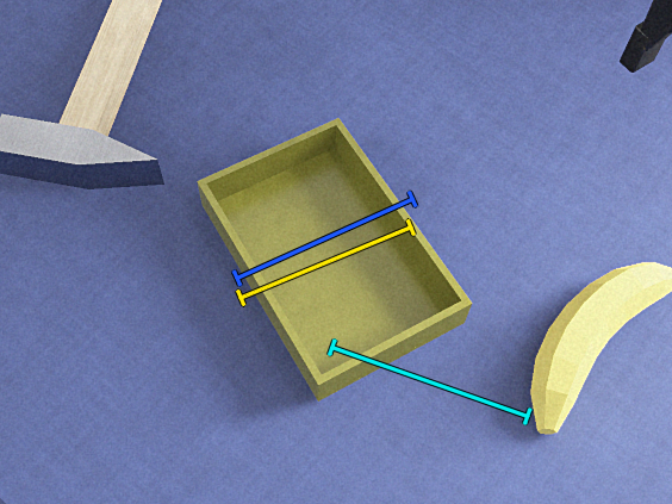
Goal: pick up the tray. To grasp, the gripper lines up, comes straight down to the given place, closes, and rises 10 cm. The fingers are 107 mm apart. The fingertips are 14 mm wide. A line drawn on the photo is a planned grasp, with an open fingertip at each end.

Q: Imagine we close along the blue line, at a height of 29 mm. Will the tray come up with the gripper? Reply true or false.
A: false
